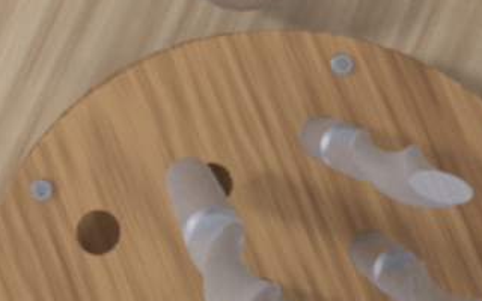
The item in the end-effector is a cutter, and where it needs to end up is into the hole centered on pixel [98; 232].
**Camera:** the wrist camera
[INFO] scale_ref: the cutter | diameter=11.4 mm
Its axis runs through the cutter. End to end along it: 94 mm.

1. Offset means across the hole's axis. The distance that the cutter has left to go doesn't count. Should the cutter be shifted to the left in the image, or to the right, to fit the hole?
It should be shifted to the left.
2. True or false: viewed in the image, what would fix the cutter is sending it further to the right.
False
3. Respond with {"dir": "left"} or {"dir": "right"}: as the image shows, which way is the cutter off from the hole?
{"dir": "right"}
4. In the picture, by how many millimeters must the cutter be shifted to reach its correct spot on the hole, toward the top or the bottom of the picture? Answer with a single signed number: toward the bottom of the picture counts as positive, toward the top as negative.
+17 mm
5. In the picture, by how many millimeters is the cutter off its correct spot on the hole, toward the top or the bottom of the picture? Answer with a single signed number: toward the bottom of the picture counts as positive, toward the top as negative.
-17 mm
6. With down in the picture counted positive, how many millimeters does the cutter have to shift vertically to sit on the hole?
17 mm
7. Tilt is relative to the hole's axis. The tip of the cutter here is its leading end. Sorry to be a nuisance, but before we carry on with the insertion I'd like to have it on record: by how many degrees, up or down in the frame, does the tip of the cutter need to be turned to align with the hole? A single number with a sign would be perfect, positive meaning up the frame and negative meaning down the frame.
-5°
